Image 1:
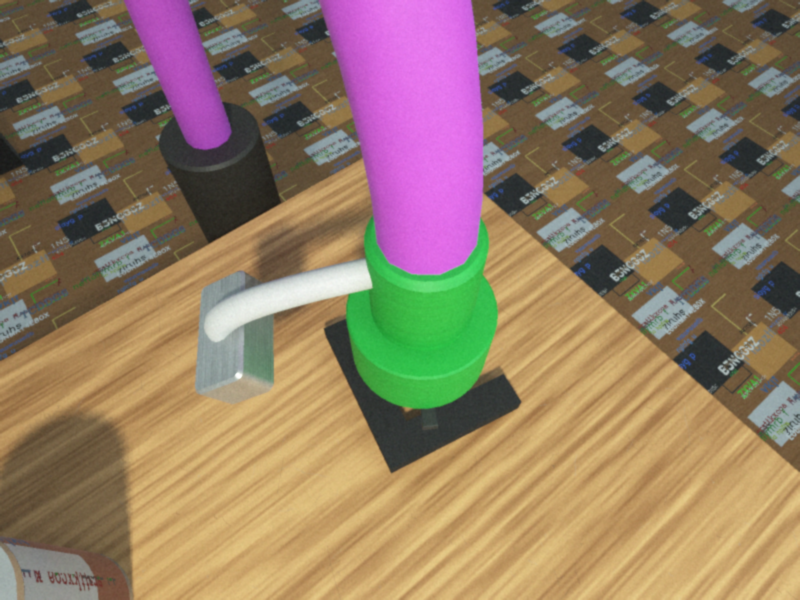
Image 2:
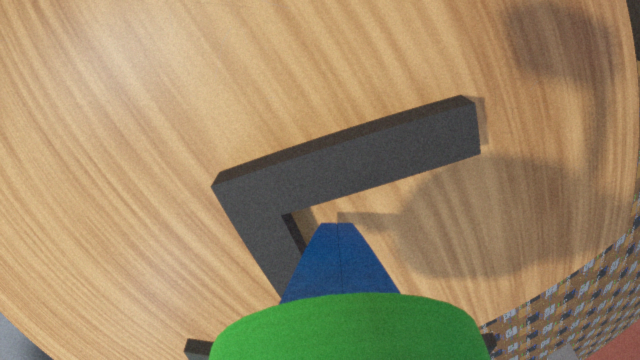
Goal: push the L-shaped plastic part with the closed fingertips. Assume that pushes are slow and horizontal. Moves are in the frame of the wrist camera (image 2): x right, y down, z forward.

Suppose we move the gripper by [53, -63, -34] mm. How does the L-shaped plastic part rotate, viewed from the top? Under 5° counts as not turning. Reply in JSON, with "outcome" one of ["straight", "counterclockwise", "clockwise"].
{"outcome": "counterclockwise"}
